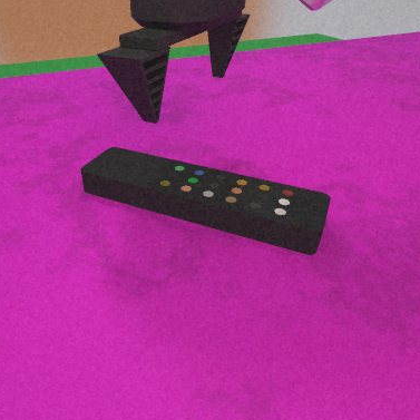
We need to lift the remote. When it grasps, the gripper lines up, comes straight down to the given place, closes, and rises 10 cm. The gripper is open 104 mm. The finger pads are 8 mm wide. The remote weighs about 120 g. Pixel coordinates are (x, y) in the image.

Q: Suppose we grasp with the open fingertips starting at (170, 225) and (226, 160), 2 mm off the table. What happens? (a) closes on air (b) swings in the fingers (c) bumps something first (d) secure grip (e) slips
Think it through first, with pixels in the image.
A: Way in: clear.
The fingers overlap it by 16 mm from their tips.
Width at the pads: 45 mm
Once gripped, the pads press on it head-on.
Weight: about 120 g
Center of mass: (197, 192), 4 mm horizontally from the middle of where it's gripped
The pads can hold that.
Answer: d
